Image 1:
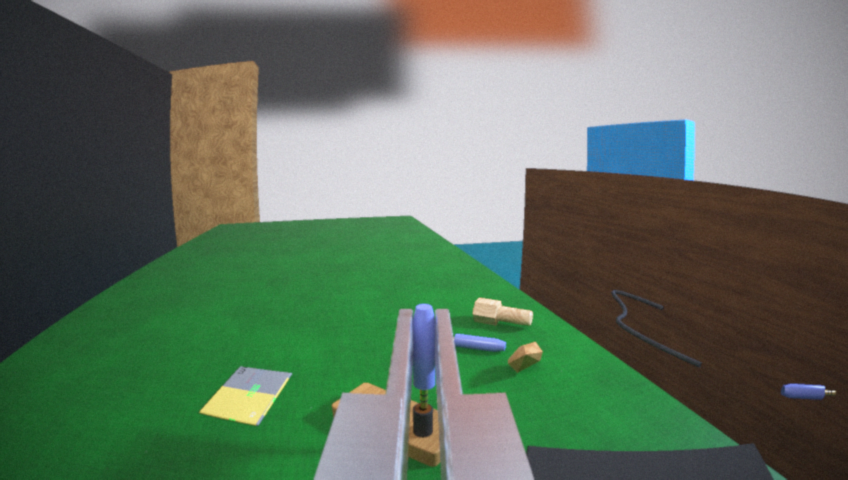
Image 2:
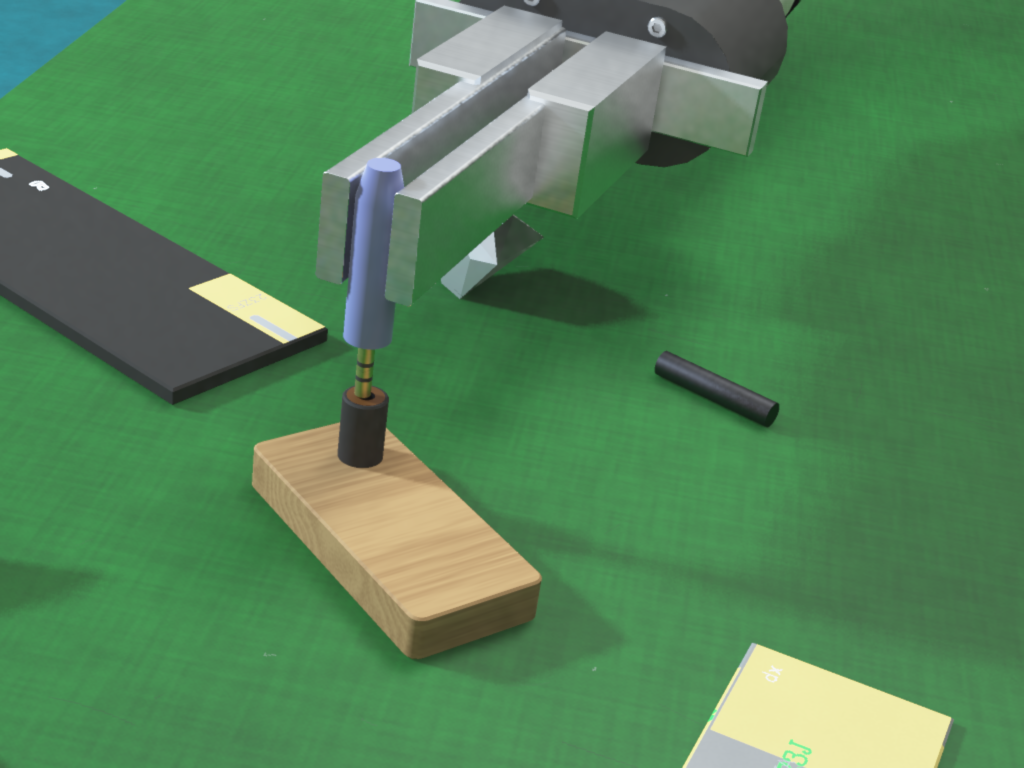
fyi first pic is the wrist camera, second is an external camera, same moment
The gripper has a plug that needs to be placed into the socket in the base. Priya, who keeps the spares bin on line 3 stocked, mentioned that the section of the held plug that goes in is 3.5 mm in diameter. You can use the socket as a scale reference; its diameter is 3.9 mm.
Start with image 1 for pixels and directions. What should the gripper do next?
Move the plug 0.05 cm left and 0.06 cm towards the camera. Then push it straight in.
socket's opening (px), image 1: (422, 408)
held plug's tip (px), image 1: (424, 407)
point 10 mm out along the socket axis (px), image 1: (422, 391)
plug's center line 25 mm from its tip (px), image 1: (424, 363)
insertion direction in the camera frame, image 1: [0.00, 0.98, 0.20]
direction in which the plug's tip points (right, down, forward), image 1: [0.00, 0.98, 0.20]
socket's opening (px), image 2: (365, 395)
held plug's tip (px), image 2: (362, 395)
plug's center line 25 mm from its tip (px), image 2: (372, 289)
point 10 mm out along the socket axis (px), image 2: (369, 354)
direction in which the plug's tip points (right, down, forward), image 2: [-0.12, 0.86, 0.50]
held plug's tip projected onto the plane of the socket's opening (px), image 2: (362, 396)
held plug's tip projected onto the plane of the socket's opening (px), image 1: (424, 407)
